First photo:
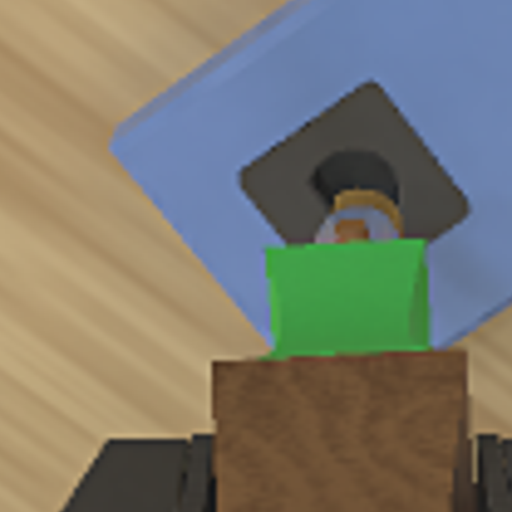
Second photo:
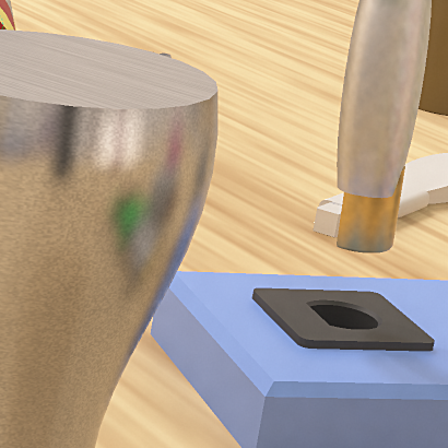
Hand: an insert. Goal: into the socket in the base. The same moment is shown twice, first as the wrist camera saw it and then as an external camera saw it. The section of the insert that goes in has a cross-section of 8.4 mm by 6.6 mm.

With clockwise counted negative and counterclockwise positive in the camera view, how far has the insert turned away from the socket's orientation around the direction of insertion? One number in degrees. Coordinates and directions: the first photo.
-32°
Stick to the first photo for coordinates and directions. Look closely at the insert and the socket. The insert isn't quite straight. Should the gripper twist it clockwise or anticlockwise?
anticlockwise
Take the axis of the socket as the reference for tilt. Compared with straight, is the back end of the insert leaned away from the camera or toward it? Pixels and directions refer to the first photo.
Away from the camera
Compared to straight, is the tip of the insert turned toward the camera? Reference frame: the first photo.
Yes
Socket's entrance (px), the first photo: (354, 195)
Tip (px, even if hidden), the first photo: (360, 226)
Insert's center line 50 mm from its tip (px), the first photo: (351, 462)
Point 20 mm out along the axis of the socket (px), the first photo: (357, 260)
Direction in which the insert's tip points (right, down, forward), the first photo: [0.03, -0.28, 0.96]
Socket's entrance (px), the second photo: (341, 314)
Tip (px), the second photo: (359, 242)
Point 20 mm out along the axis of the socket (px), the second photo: (370, 165)
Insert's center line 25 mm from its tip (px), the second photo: (388, 49)
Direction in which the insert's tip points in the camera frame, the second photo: [-0.07, 0.94, 0.34]
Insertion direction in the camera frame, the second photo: [-0.11, 0.94, 0.33]
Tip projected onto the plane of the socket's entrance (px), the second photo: (345, 315)
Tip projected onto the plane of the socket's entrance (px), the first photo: (358, 196)
